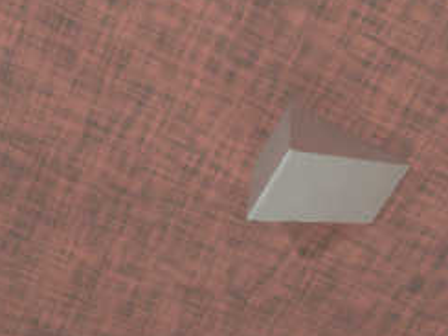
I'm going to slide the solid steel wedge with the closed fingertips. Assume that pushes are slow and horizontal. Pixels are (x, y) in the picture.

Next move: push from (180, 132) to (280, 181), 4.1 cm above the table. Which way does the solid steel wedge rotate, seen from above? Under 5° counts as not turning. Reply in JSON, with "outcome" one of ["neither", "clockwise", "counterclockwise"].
{"outcome": "neither"}
